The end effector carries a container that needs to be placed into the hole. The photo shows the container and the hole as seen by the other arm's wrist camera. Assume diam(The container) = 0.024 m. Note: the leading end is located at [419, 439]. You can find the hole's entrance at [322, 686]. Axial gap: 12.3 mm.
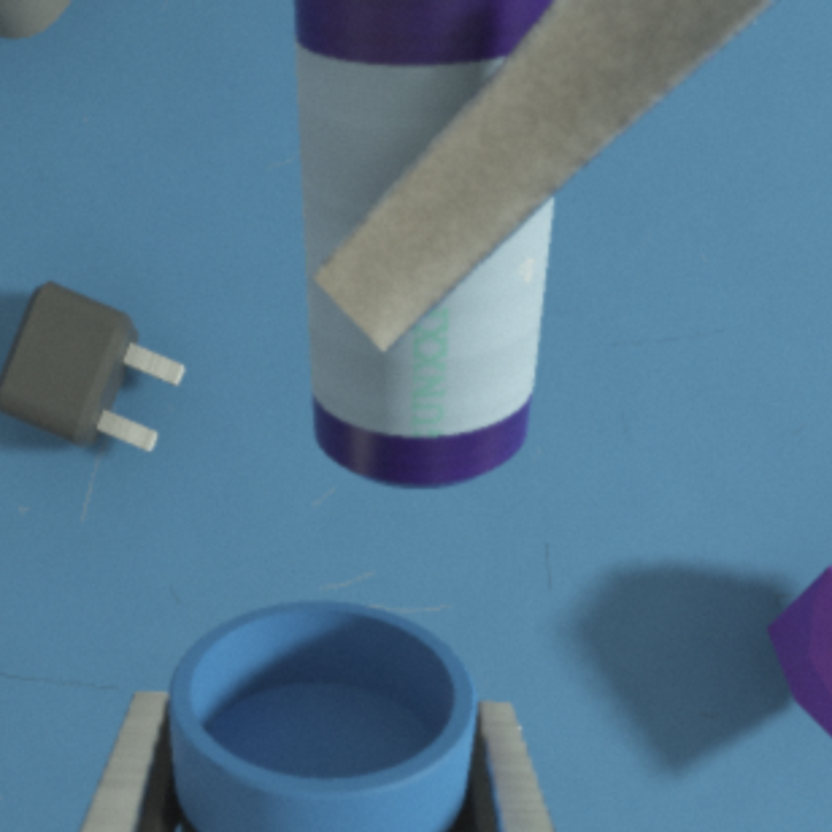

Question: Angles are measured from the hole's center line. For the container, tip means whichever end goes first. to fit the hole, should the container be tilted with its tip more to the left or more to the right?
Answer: left
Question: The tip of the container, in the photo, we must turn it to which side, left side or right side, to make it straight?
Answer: left
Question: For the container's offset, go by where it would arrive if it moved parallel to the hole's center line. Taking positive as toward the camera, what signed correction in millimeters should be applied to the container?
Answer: +30.5 mm
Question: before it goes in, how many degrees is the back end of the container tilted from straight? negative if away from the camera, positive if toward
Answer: +5.7°
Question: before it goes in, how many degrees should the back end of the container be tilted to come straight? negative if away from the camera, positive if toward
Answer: -5.7°
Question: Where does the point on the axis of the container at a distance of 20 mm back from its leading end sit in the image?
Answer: [424, 269]
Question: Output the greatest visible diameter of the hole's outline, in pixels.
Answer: 264
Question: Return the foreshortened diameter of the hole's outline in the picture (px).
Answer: 167
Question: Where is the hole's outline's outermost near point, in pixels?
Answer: [311, 778]
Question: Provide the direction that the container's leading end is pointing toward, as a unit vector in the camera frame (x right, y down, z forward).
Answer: [0.06, 0.73, 0.68]
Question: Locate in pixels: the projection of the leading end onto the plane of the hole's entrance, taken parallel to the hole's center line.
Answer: [411, 531]
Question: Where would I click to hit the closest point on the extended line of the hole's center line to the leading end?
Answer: [325, 583]
